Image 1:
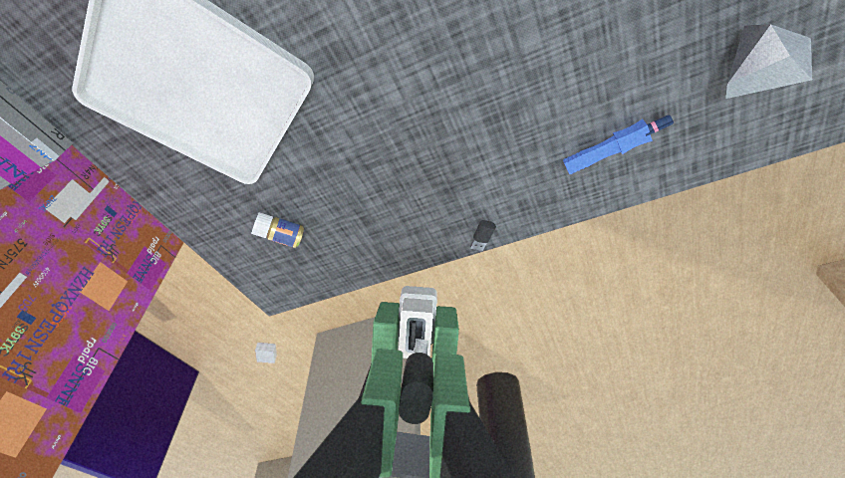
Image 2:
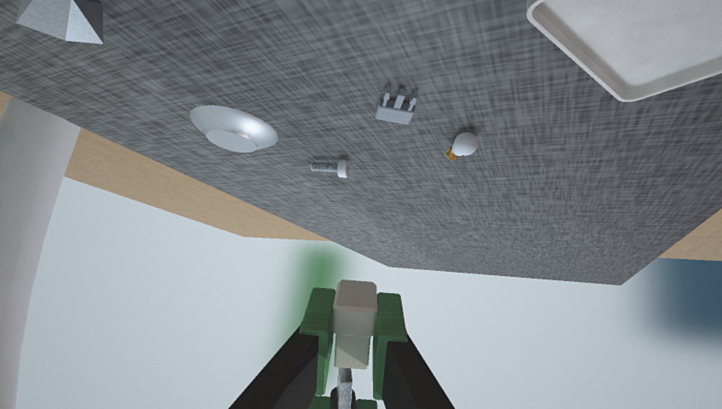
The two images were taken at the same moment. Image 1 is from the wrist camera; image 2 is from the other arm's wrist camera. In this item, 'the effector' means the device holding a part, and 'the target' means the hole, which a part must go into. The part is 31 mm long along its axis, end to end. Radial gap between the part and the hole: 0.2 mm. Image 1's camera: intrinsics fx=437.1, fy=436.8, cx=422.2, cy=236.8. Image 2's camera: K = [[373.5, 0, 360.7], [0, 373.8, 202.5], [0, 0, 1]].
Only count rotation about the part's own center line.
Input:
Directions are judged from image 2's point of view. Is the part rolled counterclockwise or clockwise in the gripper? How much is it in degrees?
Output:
counterclockwise, 6.9 deg

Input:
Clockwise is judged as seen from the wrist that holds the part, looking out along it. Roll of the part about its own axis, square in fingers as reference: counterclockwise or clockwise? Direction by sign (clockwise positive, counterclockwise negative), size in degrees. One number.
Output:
6.9
